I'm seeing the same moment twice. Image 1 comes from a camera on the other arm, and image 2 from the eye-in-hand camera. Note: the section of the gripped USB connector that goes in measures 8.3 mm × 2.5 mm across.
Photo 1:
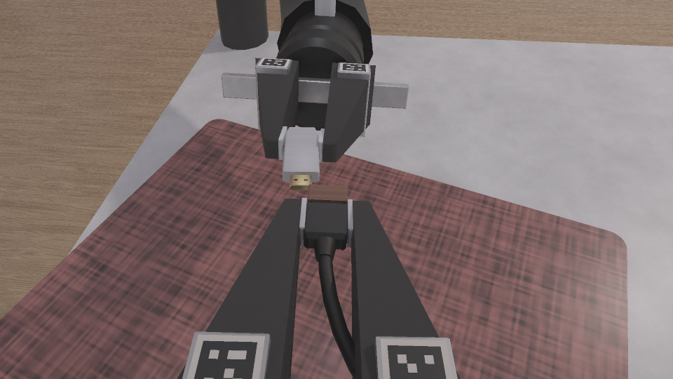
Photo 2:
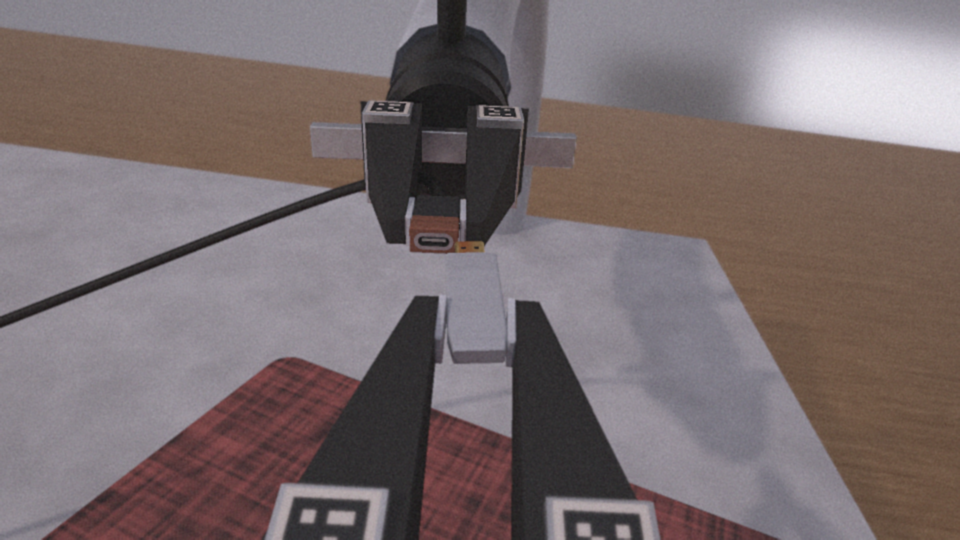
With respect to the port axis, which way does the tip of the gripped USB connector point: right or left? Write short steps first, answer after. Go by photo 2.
Tip at (469, 244)
30 mm back along its center line: (475, 317)
If it were straight, that would be at (467, 304)
The difference has a component of 9.9 px right
At about 4.15 px/mm, that's 9.9 / 4.15 = 2.4 mm
Its rear end leans asin(2.4 / 30) = 5° that way, so its tip points left
So: left

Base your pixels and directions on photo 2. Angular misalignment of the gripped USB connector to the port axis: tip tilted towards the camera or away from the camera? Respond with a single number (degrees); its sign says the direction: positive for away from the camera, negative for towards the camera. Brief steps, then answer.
If it were straight, the gripped USB connector would be seen about 28° from end-on
It's seen about 36° from end-on
Its rear end leans 36 - 28 = 8° away from the camera, so its tip points towards the camera
So: -8

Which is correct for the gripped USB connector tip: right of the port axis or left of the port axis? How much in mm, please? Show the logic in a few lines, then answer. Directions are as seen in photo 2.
Tip at (469, 244), port at (433, 241)
Gap along the axis ≈ 1.3 mm
Pushed straight in, it lands at (469, 242)
Its miss has a component of 35.6 px right
Scale that way ≈ 3.54 px/mm
Offset = 35.6 / 3.54 = 10.1 mm
So: 10.1 mm right
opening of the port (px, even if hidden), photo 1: (328, 192)
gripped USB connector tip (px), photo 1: (300, 187)
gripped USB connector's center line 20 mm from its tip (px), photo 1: (301, 158)
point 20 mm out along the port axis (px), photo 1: (330, 157)
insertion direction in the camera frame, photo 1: [-0.02, 0.69, -0.72]
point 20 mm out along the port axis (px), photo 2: (428, 278)
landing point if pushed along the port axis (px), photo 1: (300, 190)

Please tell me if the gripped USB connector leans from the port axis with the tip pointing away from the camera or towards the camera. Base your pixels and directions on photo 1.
towards

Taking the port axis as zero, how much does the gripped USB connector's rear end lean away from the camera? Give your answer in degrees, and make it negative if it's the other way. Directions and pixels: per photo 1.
8
